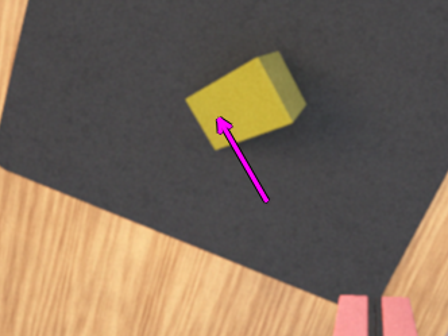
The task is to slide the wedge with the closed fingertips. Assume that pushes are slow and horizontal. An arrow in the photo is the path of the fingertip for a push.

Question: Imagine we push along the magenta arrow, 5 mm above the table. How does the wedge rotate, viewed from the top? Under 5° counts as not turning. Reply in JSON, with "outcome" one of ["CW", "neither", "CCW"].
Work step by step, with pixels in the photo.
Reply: The push goes from [266, 200] to [219, 119].
In the photo, it goes mostly up.
The center of mass is at [252, 99]. Projected to the push's height, it's at [257, 96].
The push's line passes left of the center of mass.
Pushing up, left of the center of mass, turns it clockwise.
Answer: {"outcome": "CW"}
